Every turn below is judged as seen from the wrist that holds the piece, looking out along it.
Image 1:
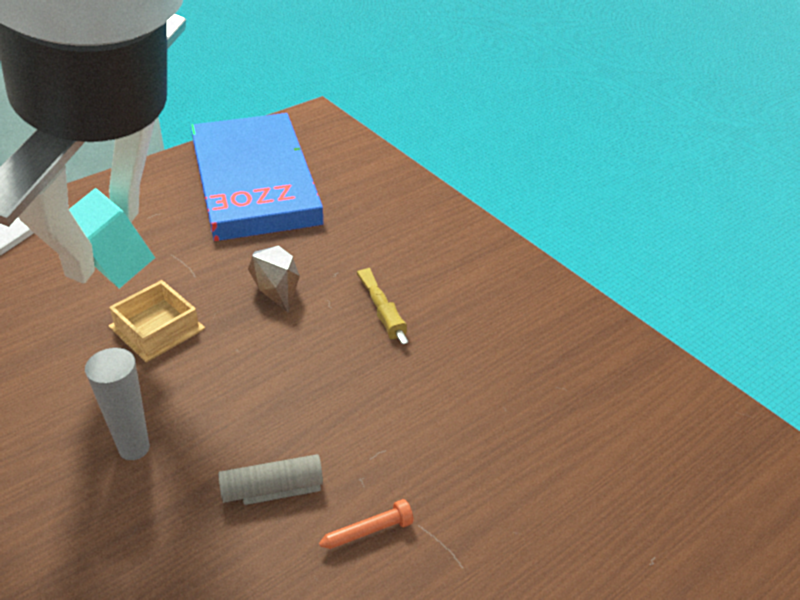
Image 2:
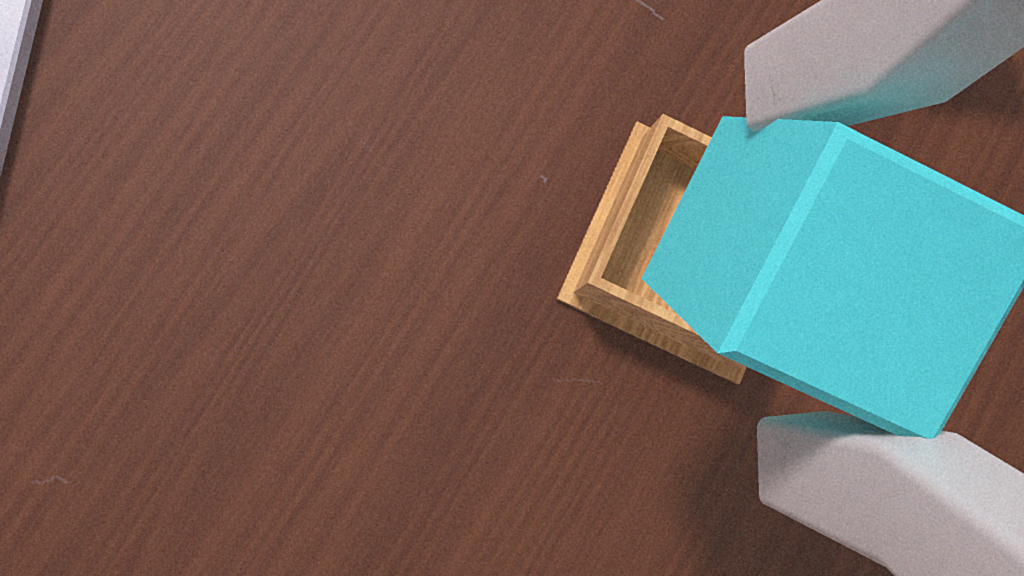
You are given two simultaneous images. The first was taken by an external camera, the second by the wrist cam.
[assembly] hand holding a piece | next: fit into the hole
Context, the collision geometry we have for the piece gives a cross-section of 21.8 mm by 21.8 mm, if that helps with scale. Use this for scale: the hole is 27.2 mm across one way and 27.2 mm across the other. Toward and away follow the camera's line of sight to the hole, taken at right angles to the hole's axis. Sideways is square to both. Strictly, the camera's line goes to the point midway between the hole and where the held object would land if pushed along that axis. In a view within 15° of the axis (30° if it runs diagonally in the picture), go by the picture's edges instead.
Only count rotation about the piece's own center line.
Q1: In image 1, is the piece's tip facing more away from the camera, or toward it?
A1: Away

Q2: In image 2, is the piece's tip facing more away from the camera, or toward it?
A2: Away

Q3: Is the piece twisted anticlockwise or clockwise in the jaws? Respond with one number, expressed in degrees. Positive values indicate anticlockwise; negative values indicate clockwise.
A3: -27
